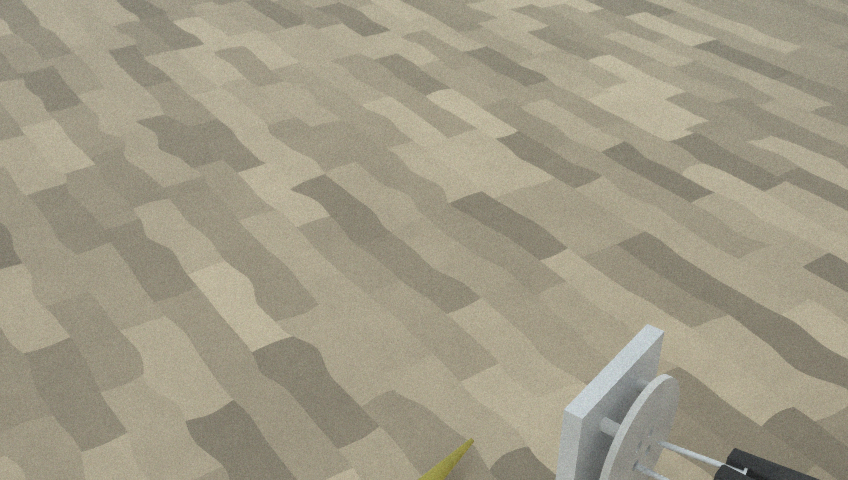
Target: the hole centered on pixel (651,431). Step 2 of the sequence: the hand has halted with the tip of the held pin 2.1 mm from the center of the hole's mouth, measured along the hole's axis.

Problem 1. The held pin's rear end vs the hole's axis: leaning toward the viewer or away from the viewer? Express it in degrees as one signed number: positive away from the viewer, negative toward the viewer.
+6

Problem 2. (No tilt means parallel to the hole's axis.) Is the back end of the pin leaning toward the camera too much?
No

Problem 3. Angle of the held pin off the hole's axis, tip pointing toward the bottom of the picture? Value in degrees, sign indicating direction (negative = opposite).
+6

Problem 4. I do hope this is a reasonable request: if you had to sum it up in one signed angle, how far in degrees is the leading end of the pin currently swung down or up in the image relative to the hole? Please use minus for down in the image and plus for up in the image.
-6°

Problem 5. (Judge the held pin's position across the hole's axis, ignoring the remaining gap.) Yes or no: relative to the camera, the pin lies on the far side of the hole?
Yes

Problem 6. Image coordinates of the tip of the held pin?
(655, 441)

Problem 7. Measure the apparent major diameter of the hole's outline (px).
13 px

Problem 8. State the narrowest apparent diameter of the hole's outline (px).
3 px

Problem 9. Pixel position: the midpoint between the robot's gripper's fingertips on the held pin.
(723, 468)

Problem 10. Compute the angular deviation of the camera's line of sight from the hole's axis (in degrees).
75°

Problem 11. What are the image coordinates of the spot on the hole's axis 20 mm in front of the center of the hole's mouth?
(702, 457)

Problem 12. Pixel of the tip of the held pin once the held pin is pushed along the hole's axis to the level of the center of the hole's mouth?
(650, 438)
